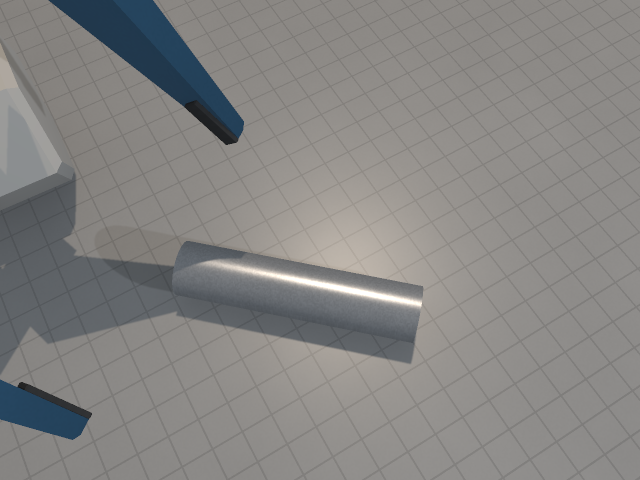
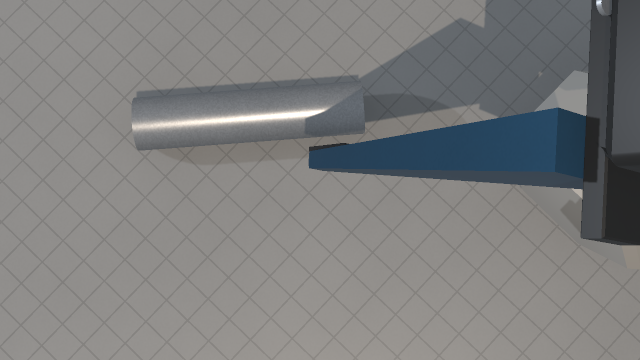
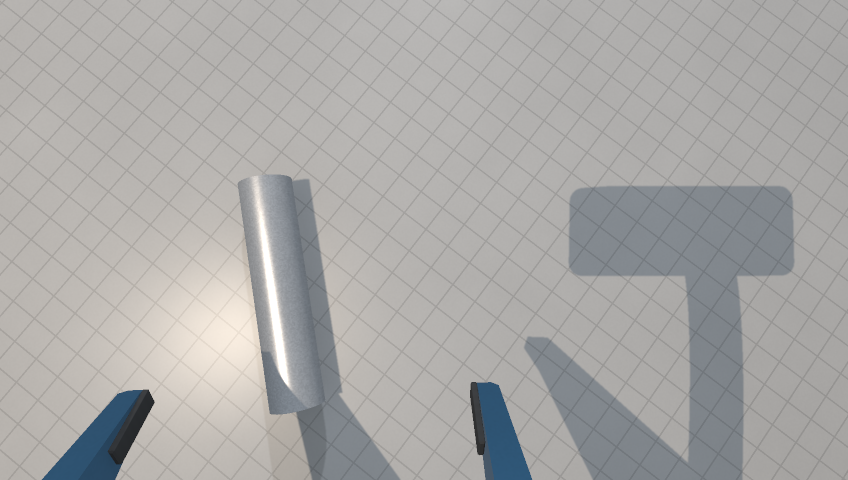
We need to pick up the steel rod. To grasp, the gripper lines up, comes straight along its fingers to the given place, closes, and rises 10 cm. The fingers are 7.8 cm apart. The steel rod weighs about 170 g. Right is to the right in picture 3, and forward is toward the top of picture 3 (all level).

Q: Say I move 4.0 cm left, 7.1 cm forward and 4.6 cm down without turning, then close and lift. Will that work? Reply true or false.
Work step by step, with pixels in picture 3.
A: Open fingertips: (123, 162) and (342, 159)
Their height above the table: 1.1 cm
Way in: clear.
The fingers overlap it by 1.2 cm from their tips.
They meet a corner or a slope.
That's too steep for friction to hold.
Answer: false
